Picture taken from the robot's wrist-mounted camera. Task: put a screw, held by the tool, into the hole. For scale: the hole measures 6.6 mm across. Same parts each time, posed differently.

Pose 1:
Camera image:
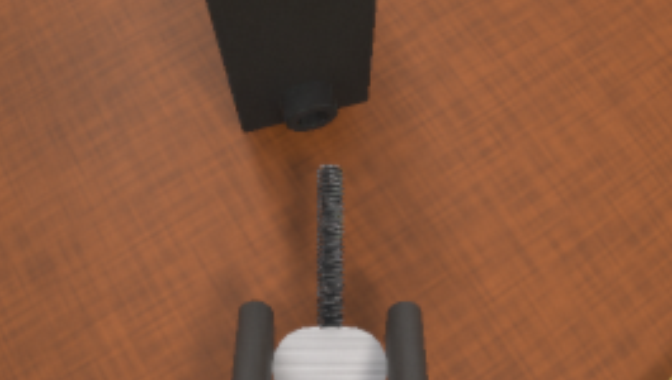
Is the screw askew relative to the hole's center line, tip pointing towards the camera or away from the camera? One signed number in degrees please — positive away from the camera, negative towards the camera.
-1.5
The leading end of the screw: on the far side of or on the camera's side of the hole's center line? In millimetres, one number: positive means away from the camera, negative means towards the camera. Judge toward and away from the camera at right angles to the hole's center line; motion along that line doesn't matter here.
-1.0
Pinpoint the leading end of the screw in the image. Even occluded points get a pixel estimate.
[330, 168]
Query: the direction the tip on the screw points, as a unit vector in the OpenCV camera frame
[0.01, -0.96, 0.30]

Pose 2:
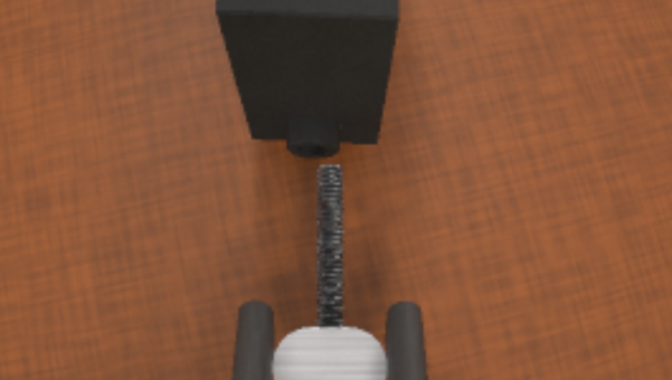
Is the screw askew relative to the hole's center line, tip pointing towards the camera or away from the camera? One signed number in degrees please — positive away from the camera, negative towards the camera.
0.2
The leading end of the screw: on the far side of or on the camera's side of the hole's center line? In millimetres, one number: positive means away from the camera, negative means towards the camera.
-9.4
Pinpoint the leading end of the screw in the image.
[330, 168]
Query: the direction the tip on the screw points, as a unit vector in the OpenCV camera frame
[0.01, -0.96, 0.30]

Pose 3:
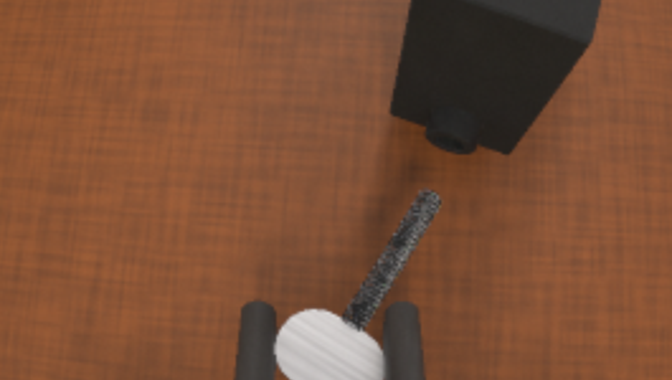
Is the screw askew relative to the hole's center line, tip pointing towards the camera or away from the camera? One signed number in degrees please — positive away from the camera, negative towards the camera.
9.2
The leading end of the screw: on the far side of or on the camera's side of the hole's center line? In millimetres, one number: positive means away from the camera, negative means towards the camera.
-1.4
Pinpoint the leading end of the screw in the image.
[432, 196]
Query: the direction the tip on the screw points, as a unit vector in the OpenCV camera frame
[0.54, -0.77, 0.35]

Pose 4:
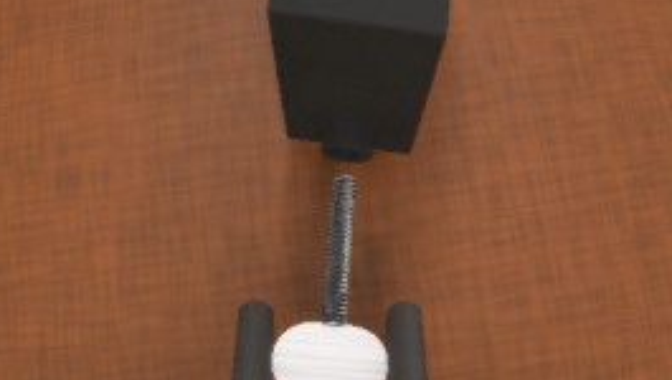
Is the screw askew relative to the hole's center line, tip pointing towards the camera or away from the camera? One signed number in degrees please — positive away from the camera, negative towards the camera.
12.5
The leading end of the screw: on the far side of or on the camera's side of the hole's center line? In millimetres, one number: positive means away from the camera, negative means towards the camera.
-4.5
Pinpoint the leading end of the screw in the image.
[345, 180]
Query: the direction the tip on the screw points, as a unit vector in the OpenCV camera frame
[0.09, -0.87, 0.49]
